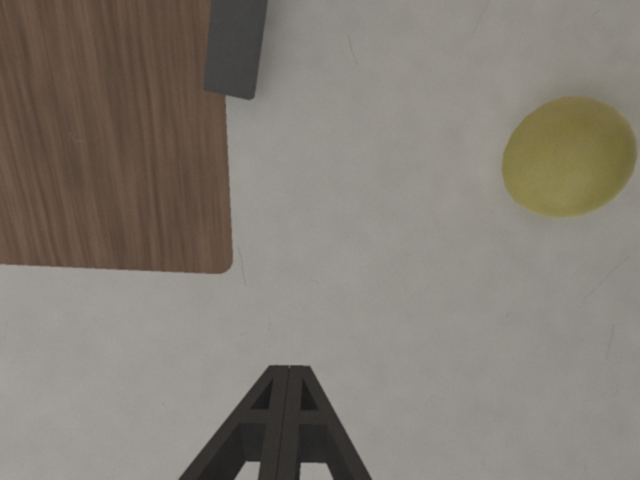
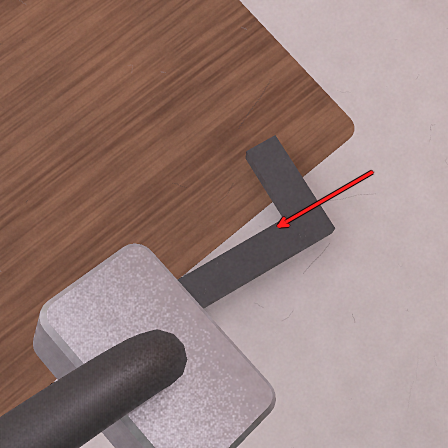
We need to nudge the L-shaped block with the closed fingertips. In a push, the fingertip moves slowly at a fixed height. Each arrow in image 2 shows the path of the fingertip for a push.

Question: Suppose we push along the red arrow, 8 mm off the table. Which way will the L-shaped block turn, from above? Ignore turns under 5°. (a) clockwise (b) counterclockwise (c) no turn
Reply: c
